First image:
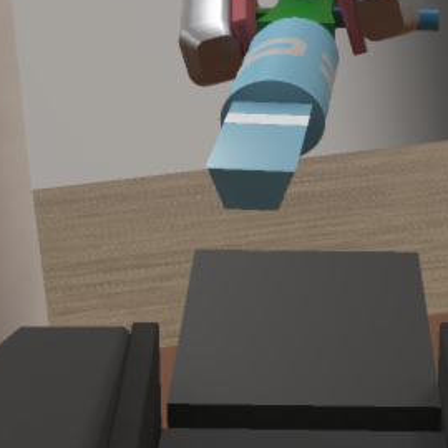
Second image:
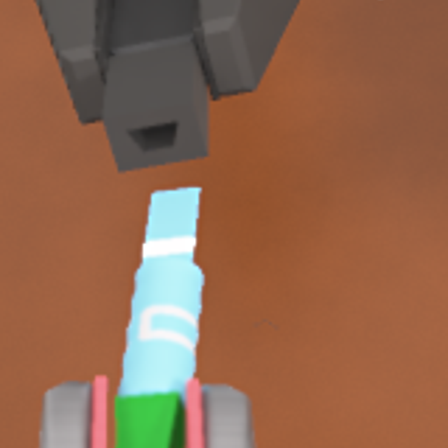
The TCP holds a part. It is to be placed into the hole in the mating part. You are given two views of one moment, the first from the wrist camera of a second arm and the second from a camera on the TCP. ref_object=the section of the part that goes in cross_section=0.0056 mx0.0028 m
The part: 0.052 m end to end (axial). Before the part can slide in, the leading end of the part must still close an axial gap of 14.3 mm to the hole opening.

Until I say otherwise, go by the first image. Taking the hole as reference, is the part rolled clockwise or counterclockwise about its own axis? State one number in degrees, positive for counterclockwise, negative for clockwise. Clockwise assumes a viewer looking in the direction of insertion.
0.2

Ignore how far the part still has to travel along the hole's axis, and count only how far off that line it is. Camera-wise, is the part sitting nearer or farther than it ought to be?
nearer

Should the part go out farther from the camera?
Yes

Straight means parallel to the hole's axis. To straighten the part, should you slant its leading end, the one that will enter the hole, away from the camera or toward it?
away

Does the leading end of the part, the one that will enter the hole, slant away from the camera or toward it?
toward

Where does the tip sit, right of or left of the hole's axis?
Left

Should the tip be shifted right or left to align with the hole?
Right

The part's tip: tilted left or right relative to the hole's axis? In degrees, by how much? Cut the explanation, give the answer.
Left, 4.4 degrees

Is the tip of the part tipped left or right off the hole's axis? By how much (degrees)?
Left, 4.4 degrees
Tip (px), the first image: (250, 190)
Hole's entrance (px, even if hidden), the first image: (306, 322)
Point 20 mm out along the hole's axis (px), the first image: (308, 167)
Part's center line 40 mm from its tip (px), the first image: (304, 23)
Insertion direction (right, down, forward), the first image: [-0.02, 0.26, -0.96]
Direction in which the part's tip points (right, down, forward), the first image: [-0.10, 0.22, -0.97]
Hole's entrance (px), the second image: (155, 137)
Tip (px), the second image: (179, 198)
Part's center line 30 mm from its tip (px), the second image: (154, 400)
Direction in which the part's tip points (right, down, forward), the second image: [0.13, -0.47, 0.87]
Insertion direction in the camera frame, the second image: [0.07, -0.42, 0.91]
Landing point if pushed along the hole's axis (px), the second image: (181, 126)
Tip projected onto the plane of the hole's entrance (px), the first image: (237, 305)

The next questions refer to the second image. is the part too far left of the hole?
no

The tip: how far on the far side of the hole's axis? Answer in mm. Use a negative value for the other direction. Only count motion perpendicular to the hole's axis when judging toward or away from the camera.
-1.9

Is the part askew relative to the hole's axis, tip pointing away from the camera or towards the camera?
Towards

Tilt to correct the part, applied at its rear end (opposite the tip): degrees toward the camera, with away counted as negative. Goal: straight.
3.7°
